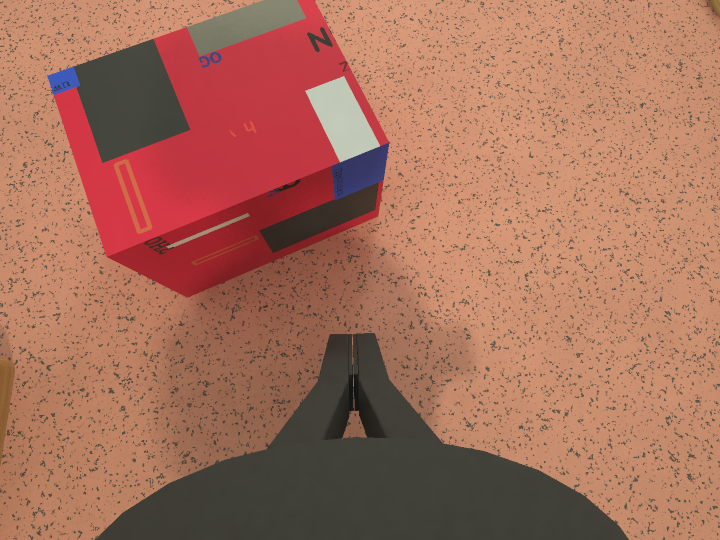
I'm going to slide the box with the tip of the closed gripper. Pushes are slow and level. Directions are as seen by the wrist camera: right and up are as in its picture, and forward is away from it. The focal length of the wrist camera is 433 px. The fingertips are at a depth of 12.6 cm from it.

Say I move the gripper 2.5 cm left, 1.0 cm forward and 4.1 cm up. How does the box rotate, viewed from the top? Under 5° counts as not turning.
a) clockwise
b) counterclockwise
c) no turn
c

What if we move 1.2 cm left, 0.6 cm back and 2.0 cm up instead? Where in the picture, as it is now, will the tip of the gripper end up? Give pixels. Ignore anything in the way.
[308, 281]

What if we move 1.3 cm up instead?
[351, 305]

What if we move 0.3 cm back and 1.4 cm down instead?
[352, 402]

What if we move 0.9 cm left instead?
[321, 350]
